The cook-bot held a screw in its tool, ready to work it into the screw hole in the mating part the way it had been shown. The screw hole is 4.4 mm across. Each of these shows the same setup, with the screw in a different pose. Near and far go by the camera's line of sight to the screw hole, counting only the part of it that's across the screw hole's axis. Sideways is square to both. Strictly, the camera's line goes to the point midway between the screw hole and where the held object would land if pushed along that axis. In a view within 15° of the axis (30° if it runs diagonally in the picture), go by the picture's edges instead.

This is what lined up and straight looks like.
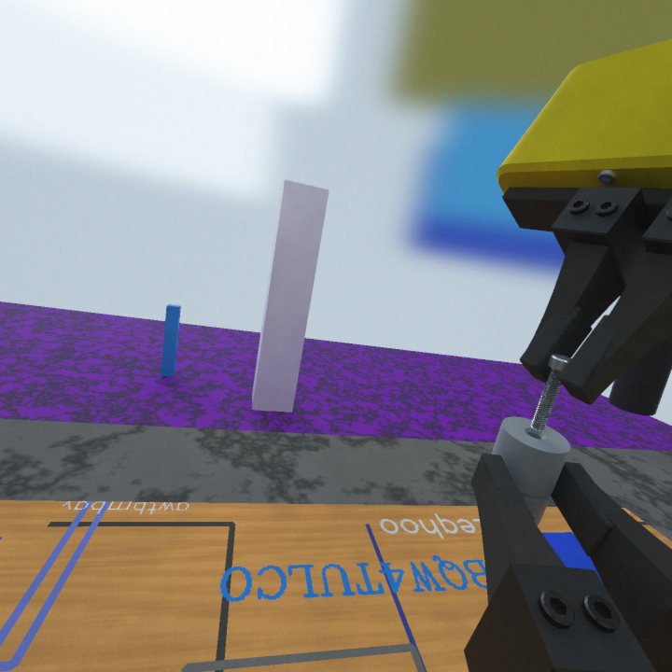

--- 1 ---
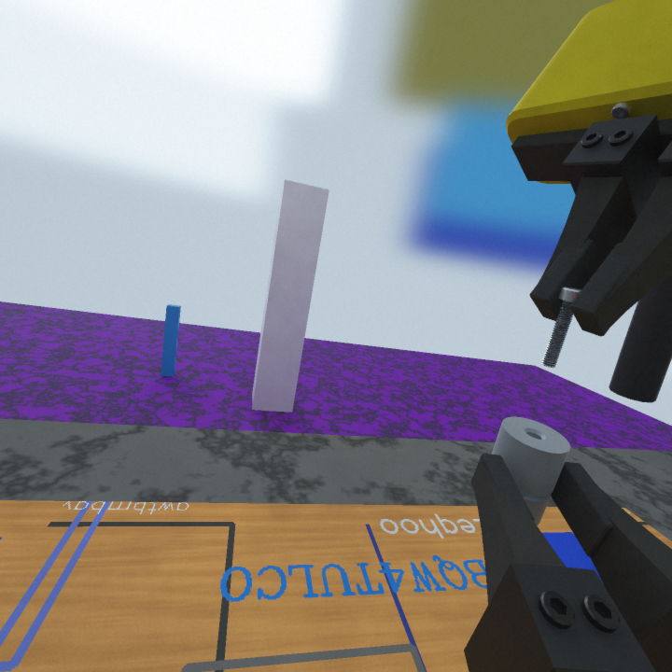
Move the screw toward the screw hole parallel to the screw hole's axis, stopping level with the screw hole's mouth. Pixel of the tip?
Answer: (526, 425)

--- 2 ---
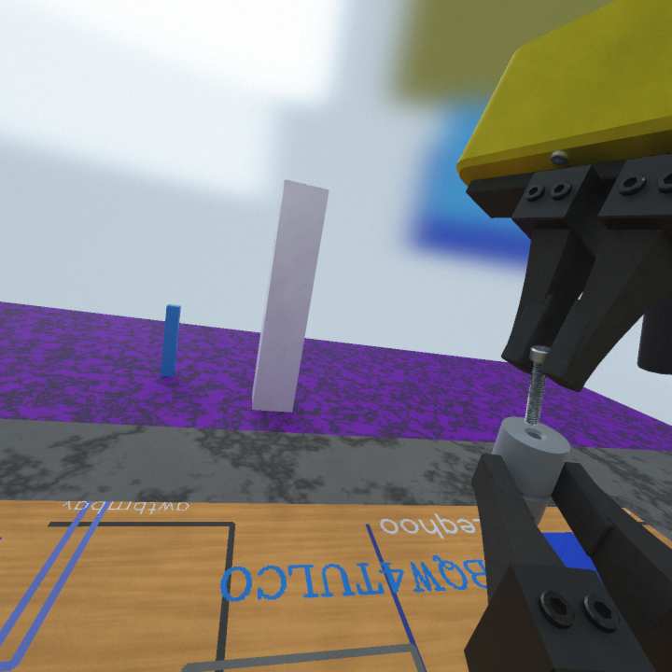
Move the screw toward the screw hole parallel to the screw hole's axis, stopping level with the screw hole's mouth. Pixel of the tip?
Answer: (526, 435)

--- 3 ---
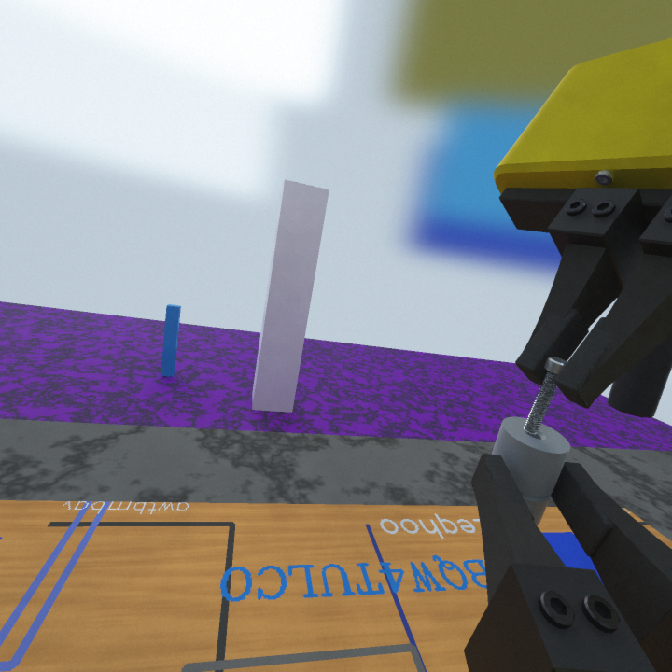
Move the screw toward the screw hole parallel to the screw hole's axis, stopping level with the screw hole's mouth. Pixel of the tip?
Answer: (528, 434)
